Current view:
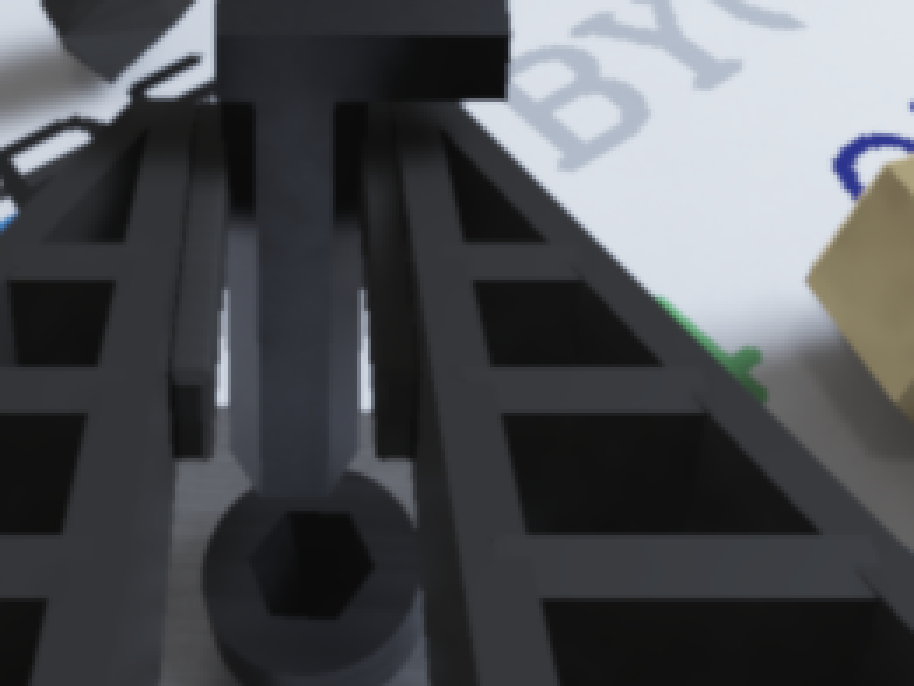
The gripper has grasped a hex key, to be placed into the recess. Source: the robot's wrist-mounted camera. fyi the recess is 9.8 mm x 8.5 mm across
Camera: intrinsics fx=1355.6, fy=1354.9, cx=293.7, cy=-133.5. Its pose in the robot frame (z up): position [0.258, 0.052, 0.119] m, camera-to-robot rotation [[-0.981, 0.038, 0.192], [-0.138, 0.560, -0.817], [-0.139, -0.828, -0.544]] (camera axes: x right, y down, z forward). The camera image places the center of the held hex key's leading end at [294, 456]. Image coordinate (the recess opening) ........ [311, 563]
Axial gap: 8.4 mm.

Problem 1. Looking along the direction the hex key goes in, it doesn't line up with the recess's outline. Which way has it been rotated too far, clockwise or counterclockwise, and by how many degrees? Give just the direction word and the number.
counterclockwise 9
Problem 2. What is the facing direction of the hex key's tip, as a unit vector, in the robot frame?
[0.12, 0.16, -0.98]
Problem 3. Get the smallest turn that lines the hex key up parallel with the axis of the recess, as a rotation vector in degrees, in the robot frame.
[-5, 7, 0]
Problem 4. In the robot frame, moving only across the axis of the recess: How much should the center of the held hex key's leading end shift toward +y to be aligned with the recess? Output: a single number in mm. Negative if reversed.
3
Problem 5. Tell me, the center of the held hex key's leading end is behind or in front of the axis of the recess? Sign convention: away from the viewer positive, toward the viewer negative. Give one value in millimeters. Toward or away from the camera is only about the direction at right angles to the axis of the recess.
3
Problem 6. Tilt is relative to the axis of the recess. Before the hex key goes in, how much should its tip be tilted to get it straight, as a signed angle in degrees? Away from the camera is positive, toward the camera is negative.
+3°
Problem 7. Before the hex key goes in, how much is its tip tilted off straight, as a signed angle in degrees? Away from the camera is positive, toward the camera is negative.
-3°
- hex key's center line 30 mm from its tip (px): [294, 122]
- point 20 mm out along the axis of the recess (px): [275, 382]
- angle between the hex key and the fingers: 90 degrees
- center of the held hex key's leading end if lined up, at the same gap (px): [296, 491]
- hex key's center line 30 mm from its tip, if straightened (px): [233, 146]
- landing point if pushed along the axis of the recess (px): [308, 527]
